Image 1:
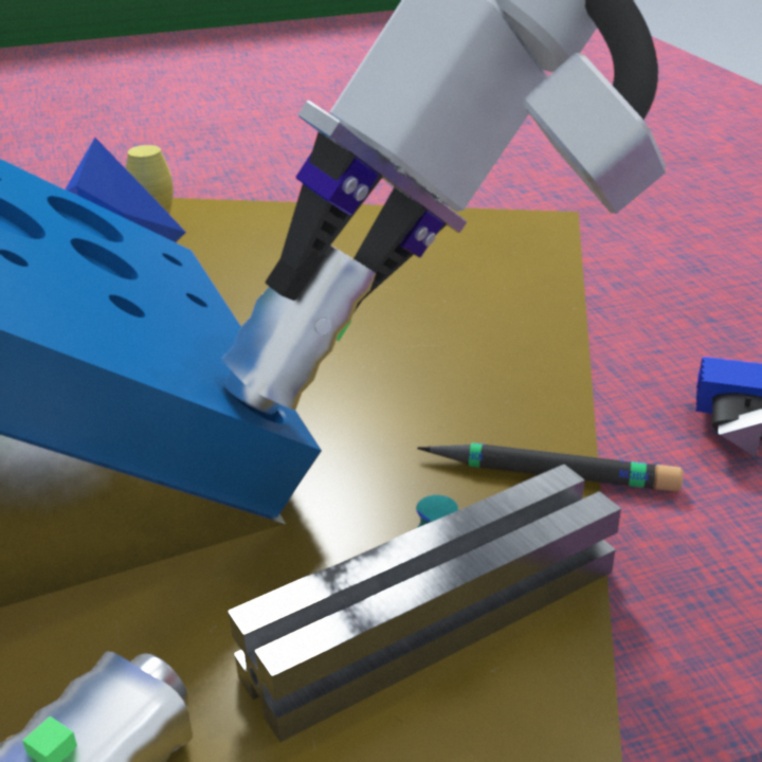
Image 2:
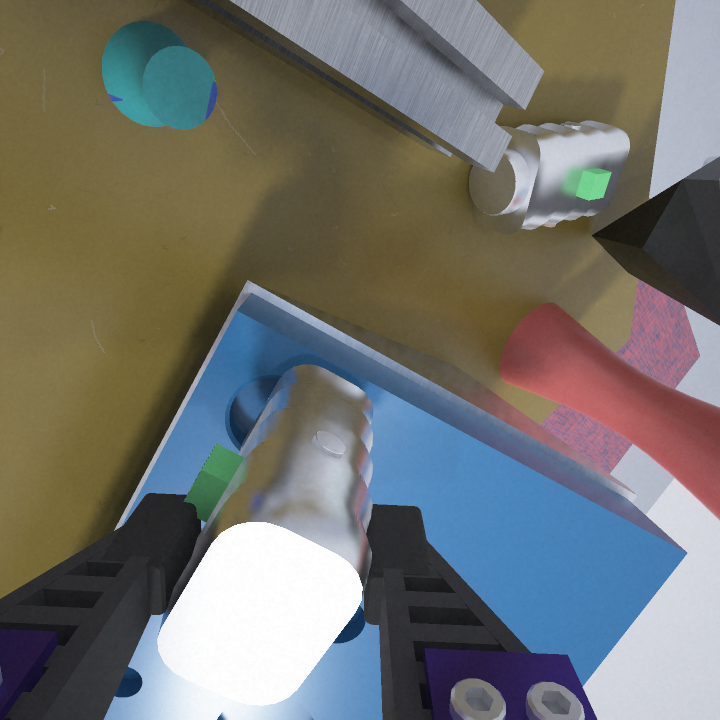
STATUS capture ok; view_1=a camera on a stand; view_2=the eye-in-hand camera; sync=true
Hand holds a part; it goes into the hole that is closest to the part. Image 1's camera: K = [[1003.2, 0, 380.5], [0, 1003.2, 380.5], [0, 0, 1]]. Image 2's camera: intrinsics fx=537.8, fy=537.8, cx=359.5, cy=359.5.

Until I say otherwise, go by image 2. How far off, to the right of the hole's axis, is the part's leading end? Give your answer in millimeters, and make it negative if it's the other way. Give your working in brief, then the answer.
Tip at (308, 422), hole at (272, 420)
Gap along the axis ≈ 2.2 mm
Pushed straight in, it lands at (308, 419)
Its miss has a component of 35.9 px to the right
Scale that way ≈ 3.81 px/mm
Offset = 35.9 / 3.81 = 9.4 mm
Answer: 9.4
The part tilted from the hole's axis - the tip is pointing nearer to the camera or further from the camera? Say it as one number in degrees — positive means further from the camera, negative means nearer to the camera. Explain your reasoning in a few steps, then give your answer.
If it were straight, the part would be seen about 21° from end-on
It's seen about 27° from end-on
Its back end leans 27 - 21 = 6° further from the camera, so its tip points nearer to the camera
Answer: -6
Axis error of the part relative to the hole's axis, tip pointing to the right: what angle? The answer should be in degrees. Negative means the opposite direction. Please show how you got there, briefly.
Tip at (308, 422)
50 mm back along its center line: (275, 551)
If it were straight, that would be at (305, 529)
The difference has a component of 28.0 px to the left
At about 5.82 px/mm, that's 28.0 / 5.82 = 4.8 mm
Its back end leans asin(4.8 / 50) = 6° that way, so its tip points to the right
Answer: 6
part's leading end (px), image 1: (248, 398)
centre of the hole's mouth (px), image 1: (259, 404)
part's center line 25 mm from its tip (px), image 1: (283, 342)
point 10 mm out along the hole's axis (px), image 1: (273, 383)
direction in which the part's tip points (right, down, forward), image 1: [-0.53, 0.84, 0.10]
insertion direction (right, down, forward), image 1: [-0.55, 0.81, 0.23]
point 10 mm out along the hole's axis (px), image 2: (269, 434)
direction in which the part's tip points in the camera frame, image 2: [0.03, -0.34, 0.94]
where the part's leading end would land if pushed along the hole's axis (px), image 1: (245, 403)
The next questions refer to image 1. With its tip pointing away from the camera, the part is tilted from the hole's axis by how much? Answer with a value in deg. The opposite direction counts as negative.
-8
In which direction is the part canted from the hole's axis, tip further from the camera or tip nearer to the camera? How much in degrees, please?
nearer, 8°
